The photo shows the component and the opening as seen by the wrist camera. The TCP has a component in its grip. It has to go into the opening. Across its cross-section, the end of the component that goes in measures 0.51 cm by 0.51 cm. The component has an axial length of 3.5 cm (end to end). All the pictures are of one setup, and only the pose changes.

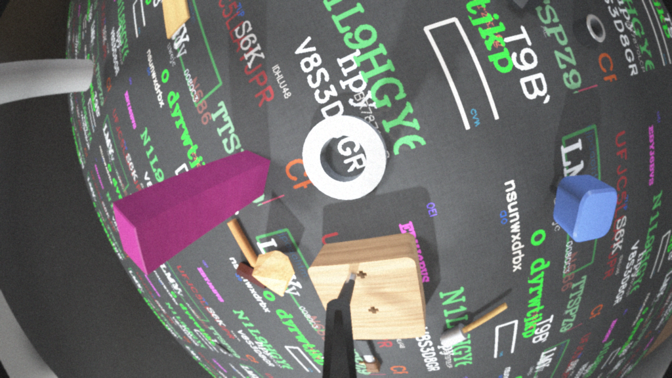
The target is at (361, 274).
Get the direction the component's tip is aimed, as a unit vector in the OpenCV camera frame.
[0.27, -0.37, 0.89]

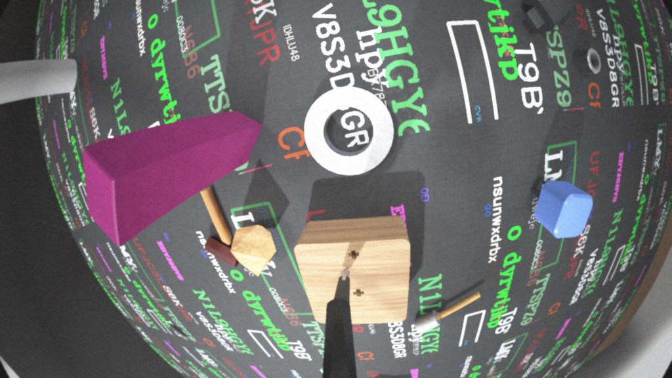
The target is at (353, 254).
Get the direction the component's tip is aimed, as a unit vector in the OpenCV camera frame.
[0.12, -0.46, 0.88]

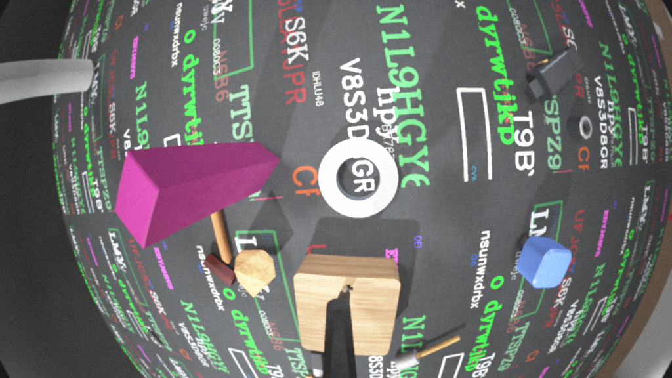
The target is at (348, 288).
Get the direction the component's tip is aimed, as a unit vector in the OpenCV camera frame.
[0.14, -0.03, 0.99]

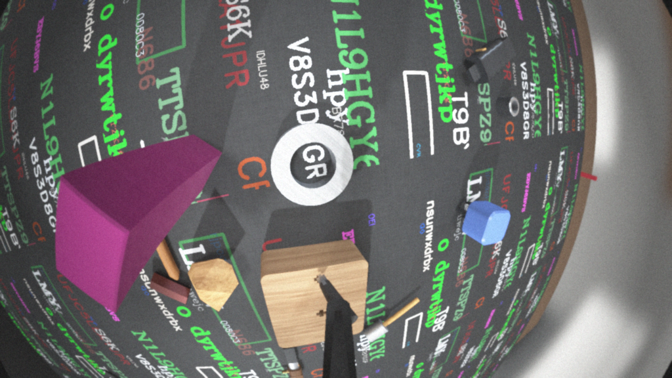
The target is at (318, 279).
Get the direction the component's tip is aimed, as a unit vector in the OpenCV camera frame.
[-0.42, -0.33, 0.85]

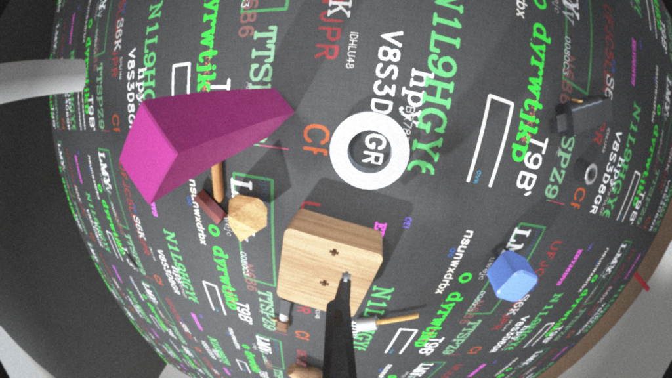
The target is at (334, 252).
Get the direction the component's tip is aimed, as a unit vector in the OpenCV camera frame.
[0.15, -0.40, 0.91]

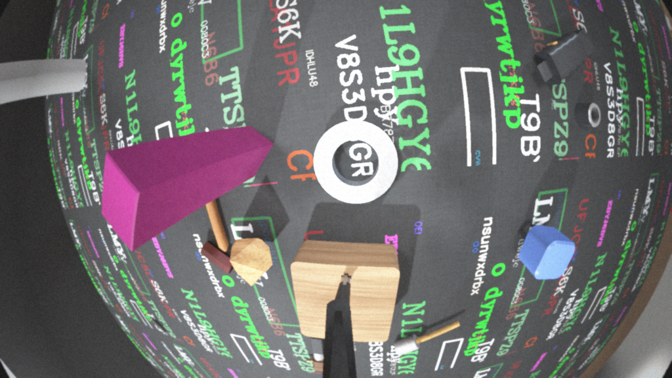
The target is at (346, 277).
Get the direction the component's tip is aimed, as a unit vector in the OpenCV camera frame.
[0.14, -0.29, 0.95]

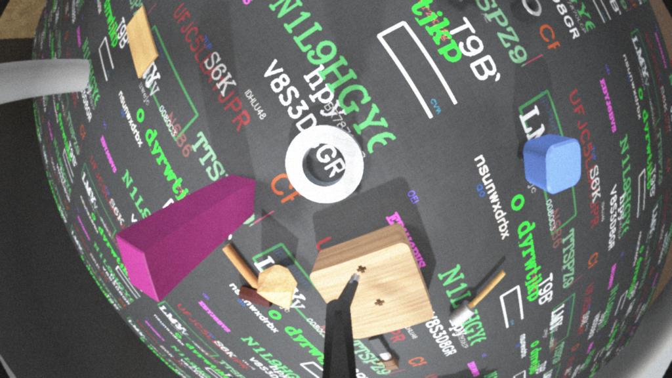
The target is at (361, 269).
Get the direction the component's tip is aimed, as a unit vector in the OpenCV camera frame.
[0.36, -0.37, 0.86]

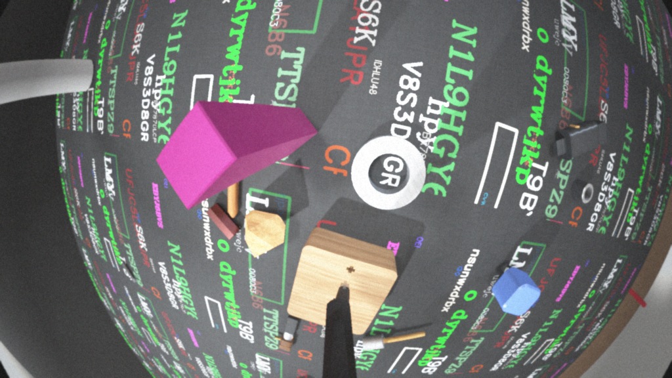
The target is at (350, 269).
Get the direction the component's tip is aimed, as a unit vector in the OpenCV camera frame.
[0.12, -0.16, 0.98]
